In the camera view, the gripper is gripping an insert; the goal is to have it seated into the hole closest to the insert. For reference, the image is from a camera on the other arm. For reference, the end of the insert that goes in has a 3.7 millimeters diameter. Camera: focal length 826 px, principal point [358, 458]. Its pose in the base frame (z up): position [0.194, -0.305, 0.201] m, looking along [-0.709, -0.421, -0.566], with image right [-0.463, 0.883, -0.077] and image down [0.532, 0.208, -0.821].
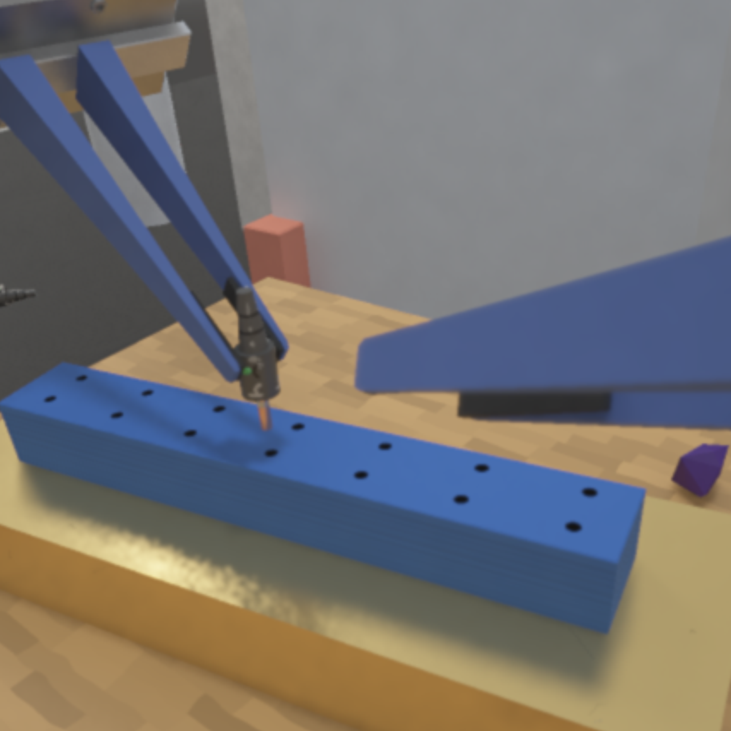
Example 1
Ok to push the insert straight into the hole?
Yes. It's lined up and straight, so slide it straight in.
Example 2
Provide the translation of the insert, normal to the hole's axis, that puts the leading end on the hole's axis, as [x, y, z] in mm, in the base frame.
[0.0, 0.0, 0.0]
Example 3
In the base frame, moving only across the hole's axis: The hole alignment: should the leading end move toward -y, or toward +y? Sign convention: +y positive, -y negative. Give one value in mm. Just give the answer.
0.0
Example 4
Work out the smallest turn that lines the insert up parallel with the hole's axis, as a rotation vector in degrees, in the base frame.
[0, 0, 0]
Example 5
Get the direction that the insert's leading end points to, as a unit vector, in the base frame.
[0.00, 0.00, -1.00]
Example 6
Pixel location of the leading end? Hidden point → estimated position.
[267, 428]
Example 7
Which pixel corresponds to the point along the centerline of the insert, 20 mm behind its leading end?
[257, 369]
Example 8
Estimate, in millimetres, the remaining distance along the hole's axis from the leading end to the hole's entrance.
9.0 mm
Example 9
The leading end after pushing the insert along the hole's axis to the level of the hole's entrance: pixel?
[271, 453]
